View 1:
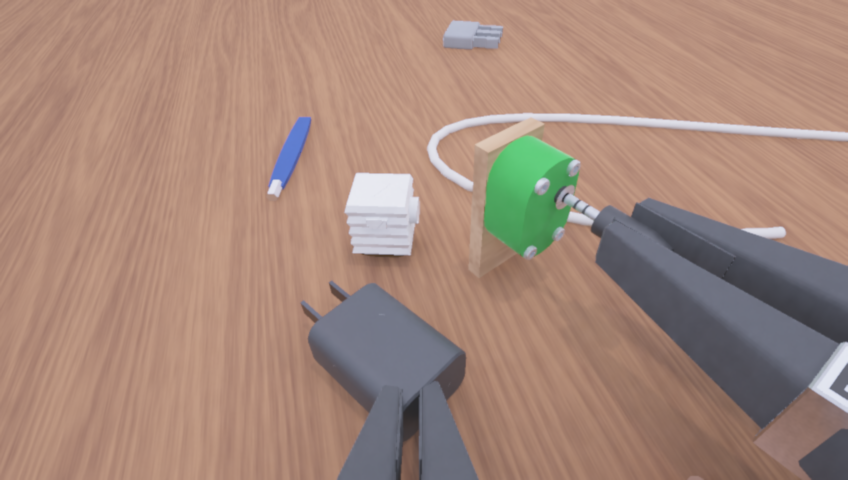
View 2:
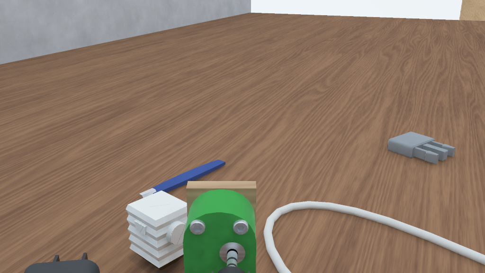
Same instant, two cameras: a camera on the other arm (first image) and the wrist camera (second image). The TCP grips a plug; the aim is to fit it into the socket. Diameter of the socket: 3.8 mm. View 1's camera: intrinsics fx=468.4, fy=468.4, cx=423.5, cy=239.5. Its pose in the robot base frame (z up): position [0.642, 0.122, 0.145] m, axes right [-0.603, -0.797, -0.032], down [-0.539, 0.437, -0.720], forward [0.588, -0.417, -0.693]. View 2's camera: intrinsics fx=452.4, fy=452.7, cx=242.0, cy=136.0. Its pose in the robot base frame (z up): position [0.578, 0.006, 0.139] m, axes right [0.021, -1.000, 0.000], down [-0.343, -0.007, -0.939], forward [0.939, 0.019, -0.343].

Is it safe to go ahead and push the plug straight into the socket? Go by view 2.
Yes. It's lined up and straight, so guide it straight in.

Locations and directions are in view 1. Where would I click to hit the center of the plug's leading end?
[566, 198]

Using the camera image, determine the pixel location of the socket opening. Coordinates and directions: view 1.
[565, 197]

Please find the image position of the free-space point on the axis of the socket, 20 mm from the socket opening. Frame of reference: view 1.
[616, 228]

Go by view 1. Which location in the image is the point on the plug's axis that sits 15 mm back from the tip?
[604, 220]

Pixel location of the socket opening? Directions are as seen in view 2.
[232, 253]

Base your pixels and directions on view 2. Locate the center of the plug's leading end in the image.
[232, 254]

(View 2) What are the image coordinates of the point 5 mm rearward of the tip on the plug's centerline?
[231, 262]

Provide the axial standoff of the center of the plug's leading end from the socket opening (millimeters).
0 mm

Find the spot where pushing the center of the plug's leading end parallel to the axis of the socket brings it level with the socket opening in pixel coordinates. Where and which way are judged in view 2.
[232, 253]

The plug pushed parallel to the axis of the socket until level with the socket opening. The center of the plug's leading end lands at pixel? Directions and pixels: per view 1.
[565, 197]
